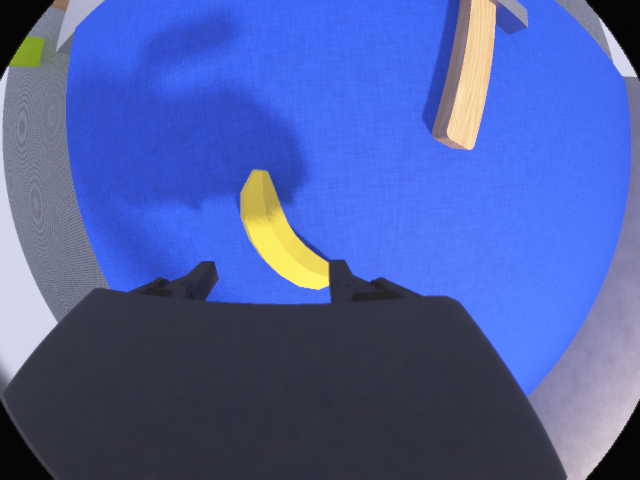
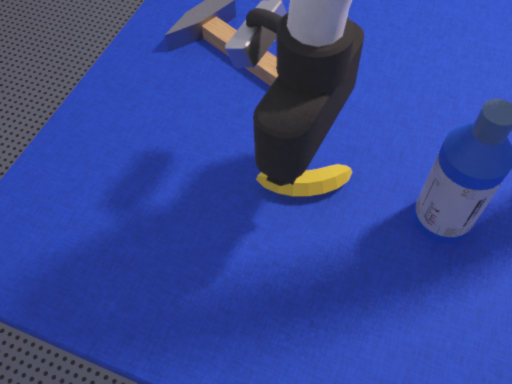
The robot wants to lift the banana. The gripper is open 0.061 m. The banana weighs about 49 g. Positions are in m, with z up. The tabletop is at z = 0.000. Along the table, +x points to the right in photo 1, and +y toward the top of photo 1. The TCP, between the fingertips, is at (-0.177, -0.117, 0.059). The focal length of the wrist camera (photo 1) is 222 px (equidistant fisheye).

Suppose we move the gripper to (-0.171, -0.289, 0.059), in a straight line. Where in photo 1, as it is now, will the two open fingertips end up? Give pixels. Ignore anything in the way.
(271, 409) and (330, 410)

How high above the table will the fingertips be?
0.059 m

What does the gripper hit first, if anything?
The bottle
